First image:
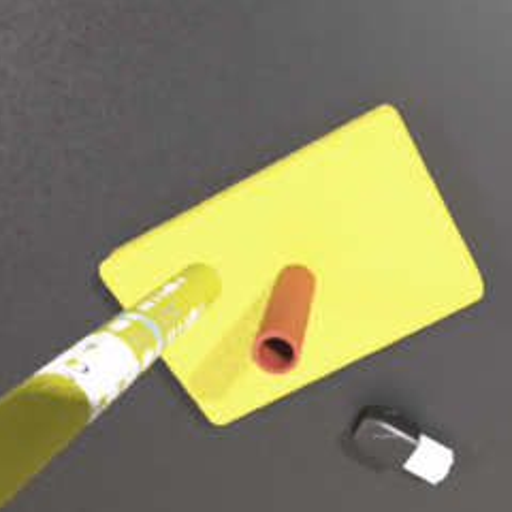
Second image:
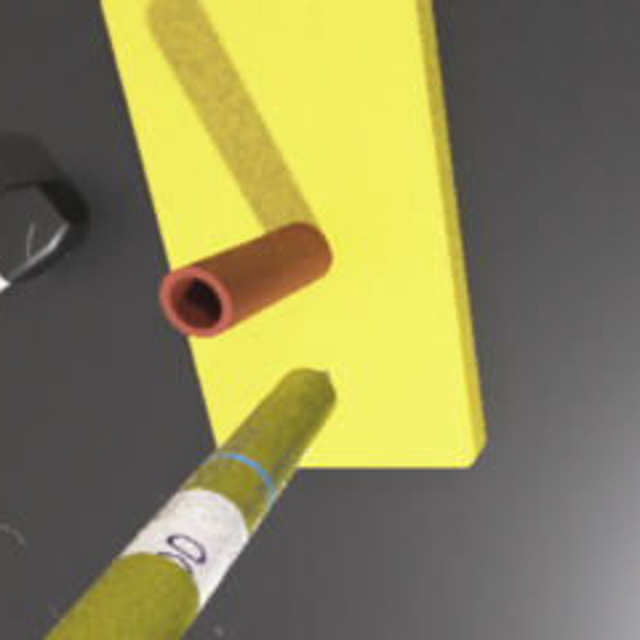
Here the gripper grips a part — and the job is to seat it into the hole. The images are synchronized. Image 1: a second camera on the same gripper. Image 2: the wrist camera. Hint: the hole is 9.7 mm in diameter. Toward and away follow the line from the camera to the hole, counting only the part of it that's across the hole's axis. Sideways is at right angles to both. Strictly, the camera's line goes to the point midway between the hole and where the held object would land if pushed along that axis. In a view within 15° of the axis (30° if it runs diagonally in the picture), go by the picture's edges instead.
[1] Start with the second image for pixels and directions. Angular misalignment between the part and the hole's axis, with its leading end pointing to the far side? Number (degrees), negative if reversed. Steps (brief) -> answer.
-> Leading end at (327, 371)
50 mm back along its center line: (244, 476)
If it were straight, that would be at (191, 477)
The difference has a component of 40.4 px to the near side
At about 6.71 px/mm, that's 40.4 / 6.71 = 6.0 mm
Its back end leans asin(6.0 / 50) = 7° that way, so its leading end points to the far side
=> 7
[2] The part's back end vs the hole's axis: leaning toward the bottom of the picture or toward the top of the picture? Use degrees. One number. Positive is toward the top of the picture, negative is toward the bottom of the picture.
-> -4
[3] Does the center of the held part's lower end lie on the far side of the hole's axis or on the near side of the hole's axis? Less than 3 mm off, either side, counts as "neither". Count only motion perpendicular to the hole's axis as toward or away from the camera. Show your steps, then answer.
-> The second image: leading end at (327, 371), hole at (196, 303)
The first image: leading end at (218, 269), hole at (276, 353)
Let g be the gap along the axis, d the offset away from the second image's camera, and s the offset downward in the second image
s ≈ 20.2 mm
In the second image it looks -12.4 mm out along the axis: 0.49 g + 0.87 d - 0.08 s = -12.4
In the first image it looks -17.3 mm across the axis (right is positive): 0.96 d + 0.29 s = -17.3
Solving: g = 20.8 mm, d = -24.1 mm
=> Near side
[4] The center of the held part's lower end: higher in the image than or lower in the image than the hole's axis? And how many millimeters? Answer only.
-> 20.2 mm lower
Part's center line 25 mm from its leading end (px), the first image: (185, 296)
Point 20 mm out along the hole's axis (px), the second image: (141, 329)
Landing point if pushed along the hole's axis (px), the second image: (365, 341)
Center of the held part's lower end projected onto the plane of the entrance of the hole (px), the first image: (233, 241)
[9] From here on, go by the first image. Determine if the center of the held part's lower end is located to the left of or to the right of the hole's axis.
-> Left
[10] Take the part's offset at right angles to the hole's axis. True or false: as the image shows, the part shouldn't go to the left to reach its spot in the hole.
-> True
